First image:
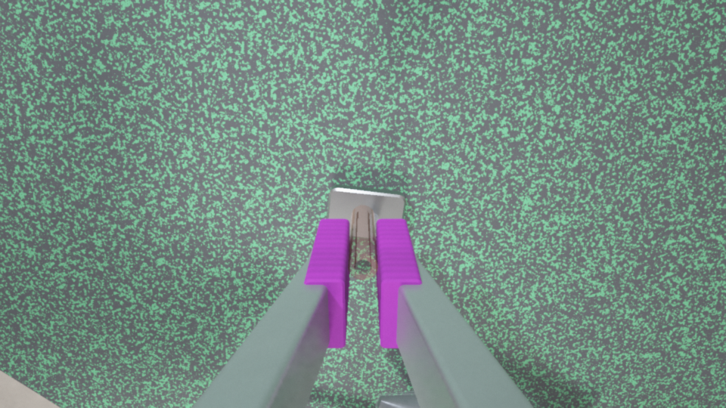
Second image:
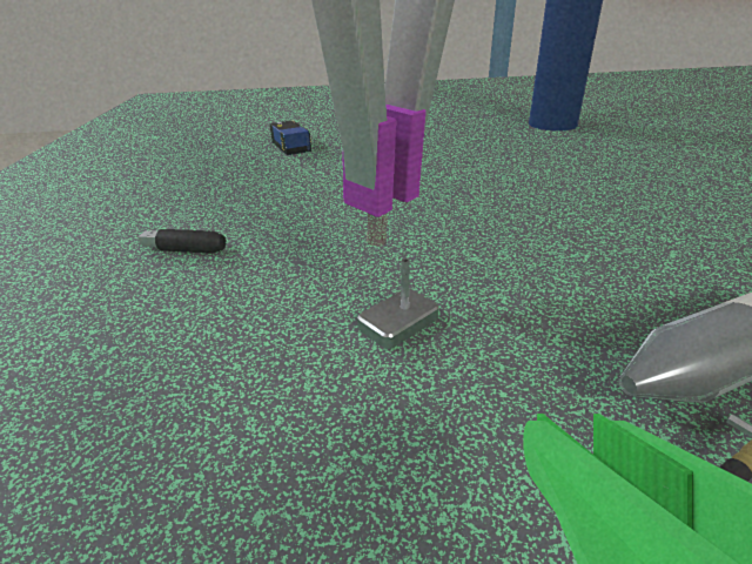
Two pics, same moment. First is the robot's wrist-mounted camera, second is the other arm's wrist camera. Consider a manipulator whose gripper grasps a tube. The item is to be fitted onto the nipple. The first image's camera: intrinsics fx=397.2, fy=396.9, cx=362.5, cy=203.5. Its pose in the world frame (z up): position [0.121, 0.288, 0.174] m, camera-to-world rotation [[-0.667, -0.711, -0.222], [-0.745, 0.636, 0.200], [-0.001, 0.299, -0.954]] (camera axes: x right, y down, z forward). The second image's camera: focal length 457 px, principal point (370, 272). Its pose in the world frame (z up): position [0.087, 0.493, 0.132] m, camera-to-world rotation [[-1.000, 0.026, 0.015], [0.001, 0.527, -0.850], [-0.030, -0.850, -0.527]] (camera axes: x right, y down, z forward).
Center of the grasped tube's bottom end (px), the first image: (362, 215)
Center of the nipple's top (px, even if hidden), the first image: (375, 238)
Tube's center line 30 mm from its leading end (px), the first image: (362, 255)
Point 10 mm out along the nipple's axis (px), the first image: (376, 249)
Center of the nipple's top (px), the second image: (405, 260)
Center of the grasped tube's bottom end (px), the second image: (376, 241)
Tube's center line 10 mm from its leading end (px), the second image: (377, 221)
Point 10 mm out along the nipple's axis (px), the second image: (405, 239)
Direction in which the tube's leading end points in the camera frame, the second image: [-0.02, 0.83, 0.56]
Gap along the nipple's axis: 7.1 mm
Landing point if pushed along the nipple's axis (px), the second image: (377, 256)
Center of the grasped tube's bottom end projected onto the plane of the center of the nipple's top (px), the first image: (363, 209)

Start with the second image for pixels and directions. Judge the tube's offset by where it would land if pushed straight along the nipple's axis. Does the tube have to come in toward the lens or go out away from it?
in

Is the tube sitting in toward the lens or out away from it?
out

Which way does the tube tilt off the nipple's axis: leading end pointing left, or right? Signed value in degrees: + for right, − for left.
-2.8

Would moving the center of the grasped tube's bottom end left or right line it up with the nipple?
Right

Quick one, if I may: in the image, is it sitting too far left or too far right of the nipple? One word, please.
left
